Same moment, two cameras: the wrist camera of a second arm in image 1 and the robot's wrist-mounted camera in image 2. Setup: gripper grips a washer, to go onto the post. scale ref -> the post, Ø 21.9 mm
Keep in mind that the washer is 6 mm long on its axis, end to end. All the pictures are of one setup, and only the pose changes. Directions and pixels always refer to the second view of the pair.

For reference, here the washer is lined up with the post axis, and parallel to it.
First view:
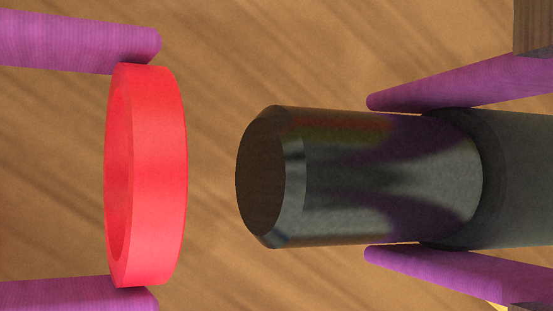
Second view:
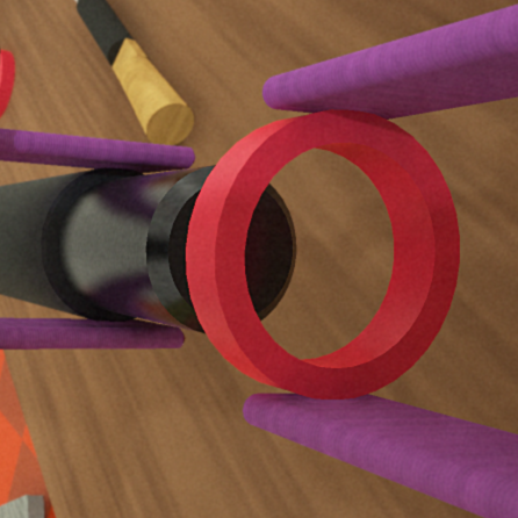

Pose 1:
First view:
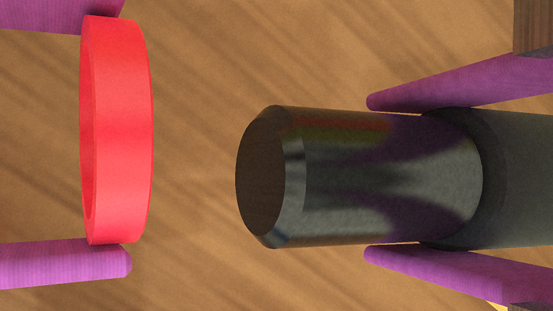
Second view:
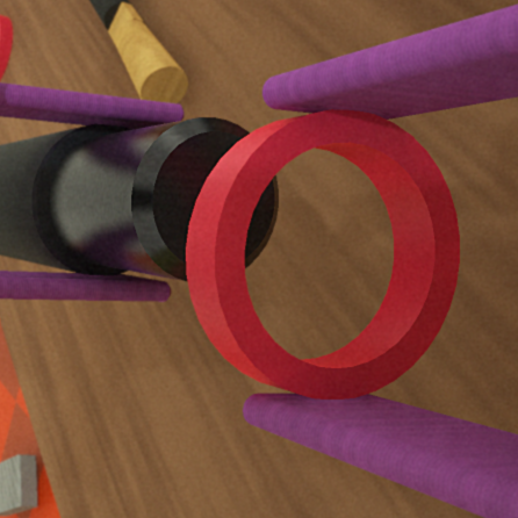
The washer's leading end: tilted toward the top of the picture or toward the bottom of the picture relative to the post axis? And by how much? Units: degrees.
Down, 2 deg

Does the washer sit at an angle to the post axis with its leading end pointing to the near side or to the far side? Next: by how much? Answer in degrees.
0 deg

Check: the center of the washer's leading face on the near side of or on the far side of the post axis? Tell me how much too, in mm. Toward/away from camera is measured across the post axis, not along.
Far side, 0.6 mm
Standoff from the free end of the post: 18.9 mm

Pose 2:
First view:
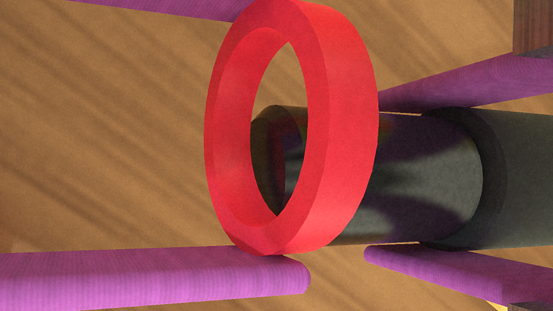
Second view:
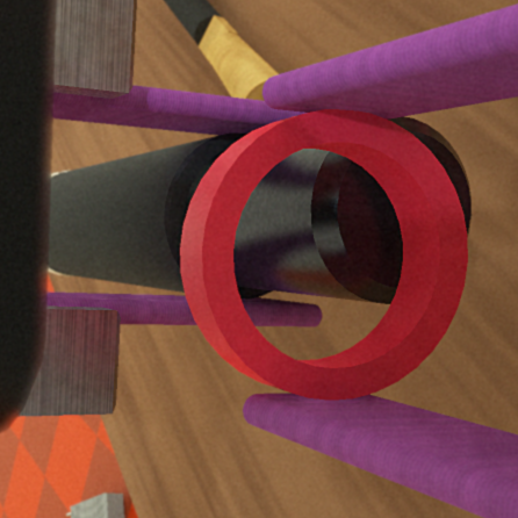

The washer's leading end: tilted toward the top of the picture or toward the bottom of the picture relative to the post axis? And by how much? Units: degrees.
Down, 1 deg

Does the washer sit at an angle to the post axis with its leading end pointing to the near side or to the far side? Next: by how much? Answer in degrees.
Far side, 4 deg

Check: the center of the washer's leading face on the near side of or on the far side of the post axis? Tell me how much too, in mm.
Near side, 13.3 mm
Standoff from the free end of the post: 1.2 mm

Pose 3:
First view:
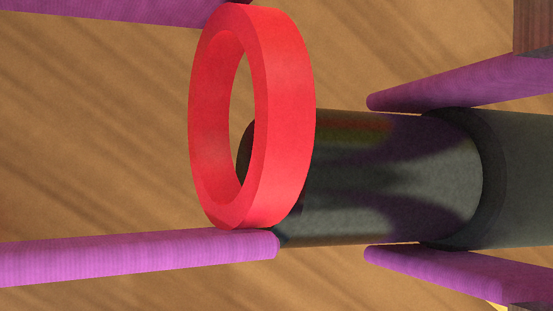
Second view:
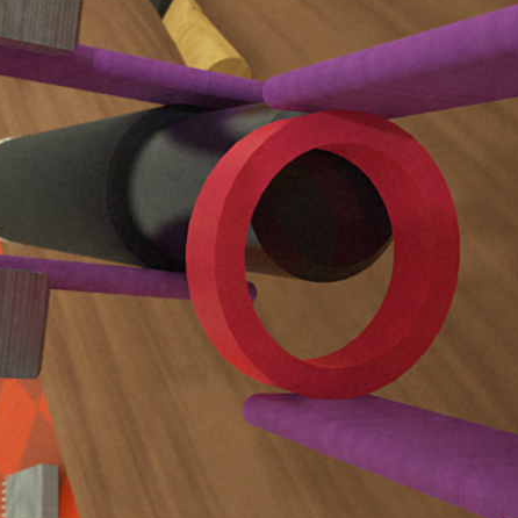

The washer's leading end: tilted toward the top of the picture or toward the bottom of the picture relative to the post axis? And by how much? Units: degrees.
Down, 2 deg

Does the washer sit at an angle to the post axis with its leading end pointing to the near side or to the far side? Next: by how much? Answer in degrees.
0 deg

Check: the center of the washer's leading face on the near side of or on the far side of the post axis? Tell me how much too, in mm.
Near side, 5.5 mm
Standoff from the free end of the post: 2.2 mm
